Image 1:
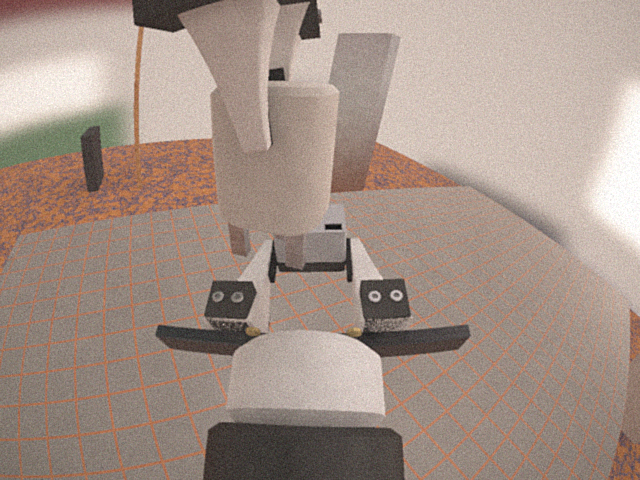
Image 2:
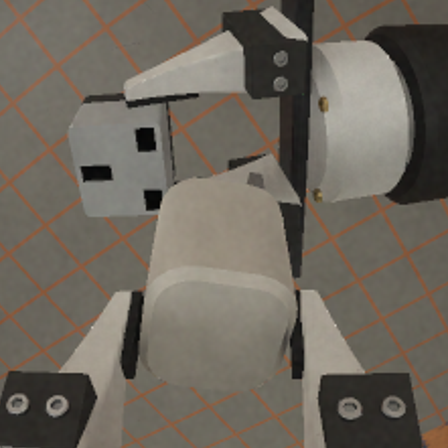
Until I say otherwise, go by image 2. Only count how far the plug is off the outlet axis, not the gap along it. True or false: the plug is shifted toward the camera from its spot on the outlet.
False
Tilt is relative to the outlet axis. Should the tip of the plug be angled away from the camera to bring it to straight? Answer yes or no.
no
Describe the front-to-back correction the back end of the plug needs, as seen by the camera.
Leaning away from the camera
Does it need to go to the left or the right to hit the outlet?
left
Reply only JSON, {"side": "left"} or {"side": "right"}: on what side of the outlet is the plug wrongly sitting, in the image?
{"side": "right"}
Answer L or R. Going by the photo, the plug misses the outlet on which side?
R
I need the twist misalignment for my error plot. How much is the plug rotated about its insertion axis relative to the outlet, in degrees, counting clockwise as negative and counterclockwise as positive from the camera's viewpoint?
-13°
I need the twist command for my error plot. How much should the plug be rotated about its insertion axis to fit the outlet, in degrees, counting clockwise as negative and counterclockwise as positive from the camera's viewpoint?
13°
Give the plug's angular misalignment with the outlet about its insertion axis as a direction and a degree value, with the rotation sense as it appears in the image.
clockwise 13 deg
